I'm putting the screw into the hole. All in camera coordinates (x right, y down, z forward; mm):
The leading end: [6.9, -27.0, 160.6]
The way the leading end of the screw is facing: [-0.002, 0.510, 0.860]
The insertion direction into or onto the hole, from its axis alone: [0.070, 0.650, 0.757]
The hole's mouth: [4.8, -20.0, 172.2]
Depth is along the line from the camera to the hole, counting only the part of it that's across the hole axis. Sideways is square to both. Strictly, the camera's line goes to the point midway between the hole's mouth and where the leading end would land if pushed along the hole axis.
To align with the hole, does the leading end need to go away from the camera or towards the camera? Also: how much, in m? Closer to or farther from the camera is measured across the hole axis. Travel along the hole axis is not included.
Away, 0.002 m
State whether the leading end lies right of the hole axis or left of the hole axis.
Right
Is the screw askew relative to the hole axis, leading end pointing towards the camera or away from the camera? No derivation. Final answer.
Away
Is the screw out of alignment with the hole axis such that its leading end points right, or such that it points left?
Left
